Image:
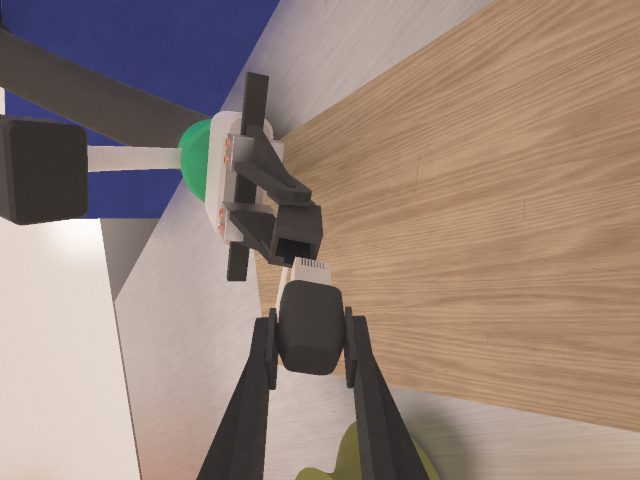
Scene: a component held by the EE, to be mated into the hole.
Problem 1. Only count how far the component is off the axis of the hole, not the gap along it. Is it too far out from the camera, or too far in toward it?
Too far out from the camera, 5.1 mm.
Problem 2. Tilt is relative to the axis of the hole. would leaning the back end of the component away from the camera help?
no
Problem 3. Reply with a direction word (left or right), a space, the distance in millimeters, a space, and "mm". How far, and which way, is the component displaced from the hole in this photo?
right 5.2 mm
